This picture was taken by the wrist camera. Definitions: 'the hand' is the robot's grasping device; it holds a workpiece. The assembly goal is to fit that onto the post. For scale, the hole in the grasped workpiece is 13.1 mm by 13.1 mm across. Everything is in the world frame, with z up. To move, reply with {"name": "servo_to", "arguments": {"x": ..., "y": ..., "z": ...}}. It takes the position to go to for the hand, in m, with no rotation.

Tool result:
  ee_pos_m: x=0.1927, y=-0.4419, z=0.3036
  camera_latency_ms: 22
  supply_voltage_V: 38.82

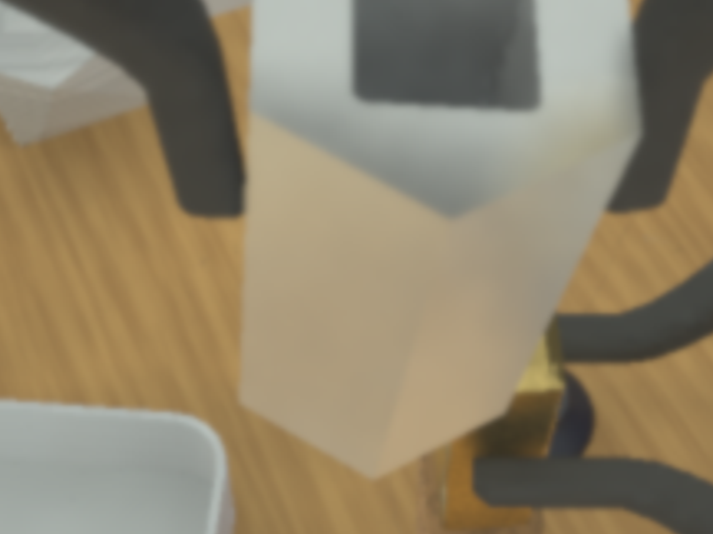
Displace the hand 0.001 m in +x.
{"name": "servo_to", "arguments": {"x": 0.1937, "y": -0.4419, "z": 0.3036}}
